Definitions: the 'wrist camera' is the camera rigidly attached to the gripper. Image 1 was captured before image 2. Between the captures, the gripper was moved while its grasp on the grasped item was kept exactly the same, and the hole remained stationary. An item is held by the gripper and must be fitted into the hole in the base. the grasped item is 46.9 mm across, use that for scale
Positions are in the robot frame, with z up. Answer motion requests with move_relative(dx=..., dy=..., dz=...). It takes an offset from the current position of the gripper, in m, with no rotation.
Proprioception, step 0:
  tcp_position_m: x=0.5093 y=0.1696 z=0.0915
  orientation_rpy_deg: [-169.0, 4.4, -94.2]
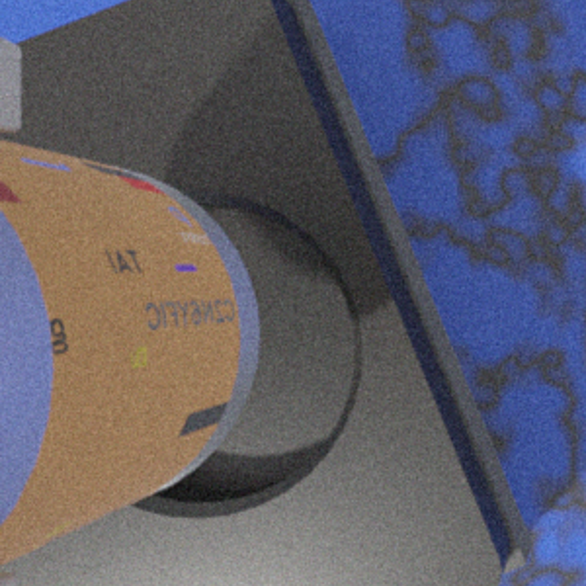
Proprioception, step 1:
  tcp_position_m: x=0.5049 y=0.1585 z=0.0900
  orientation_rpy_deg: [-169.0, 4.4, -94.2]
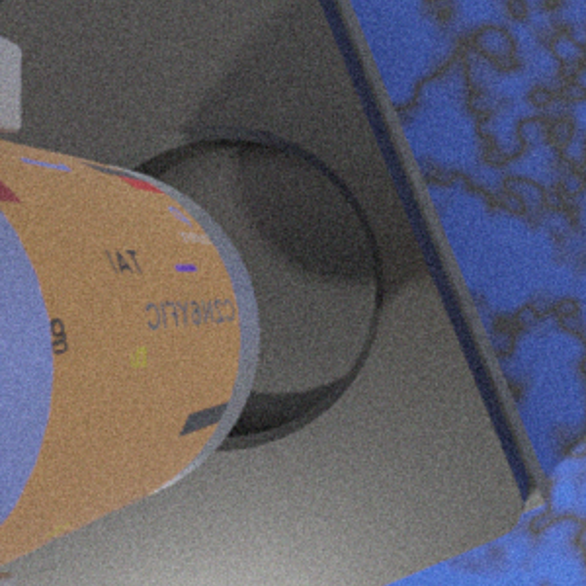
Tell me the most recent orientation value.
[-169.0, 4.4, -94.2]

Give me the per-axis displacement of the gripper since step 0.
x=-0.0044 y=-0.0111 z=-0.0015

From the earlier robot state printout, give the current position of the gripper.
x=0.5049 y=0.1585 z=0.0900
